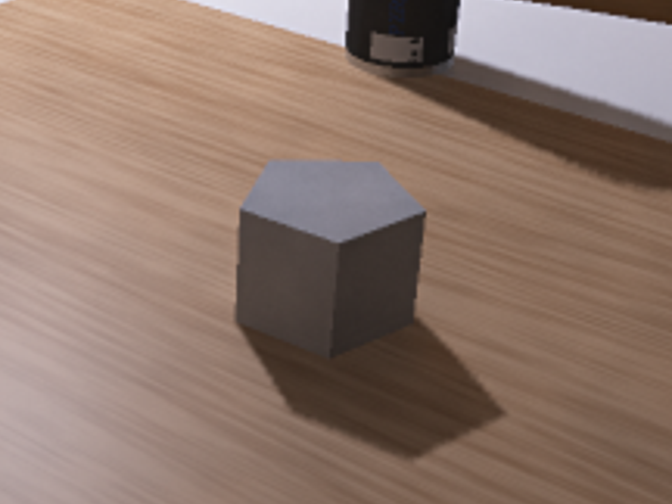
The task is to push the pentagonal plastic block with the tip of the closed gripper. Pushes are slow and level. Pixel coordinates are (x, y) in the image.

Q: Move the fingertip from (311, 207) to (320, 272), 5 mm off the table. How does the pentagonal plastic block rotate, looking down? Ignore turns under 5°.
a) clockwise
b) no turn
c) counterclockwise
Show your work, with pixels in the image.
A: In the image, it goes mostly down.
The center of mass is at (325, 252). Projected to the push's height, it's at (322, 294).
The push's line passes through the center of mass.
Pushing down, through the center of mass, slides it with almost no turn.
Answer: b
